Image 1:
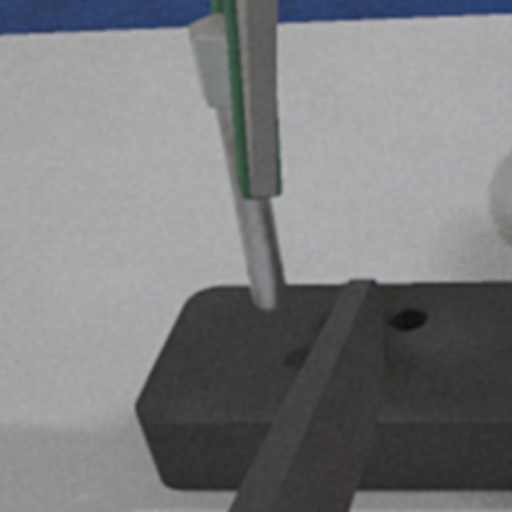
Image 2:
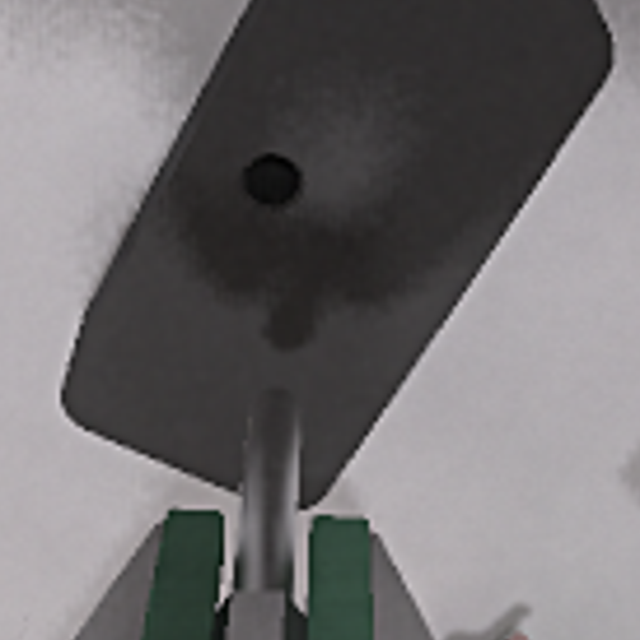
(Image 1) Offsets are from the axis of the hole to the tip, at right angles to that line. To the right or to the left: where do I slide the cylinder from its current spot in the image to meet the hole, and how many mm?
To the right, 27.1 mm

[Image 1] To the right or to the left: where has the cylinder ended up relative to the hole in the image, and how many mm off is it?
To the left, 27.1 mm

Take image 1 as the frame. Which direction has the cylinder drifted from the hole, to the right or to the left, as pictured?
It has drifted to the left.

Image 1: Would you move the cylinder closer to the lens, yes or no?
No

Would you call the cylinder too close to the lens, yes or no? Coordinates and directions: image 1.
Yes

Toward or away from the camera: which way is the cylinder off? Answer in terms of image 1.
Toward the camera

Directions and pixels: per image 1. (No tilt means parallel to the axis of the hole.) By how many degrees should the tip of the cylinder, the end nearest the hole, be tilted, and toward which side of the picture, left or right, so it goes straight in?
3.4° to the right

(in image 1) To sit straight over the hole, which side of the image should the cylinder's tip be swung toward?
Right
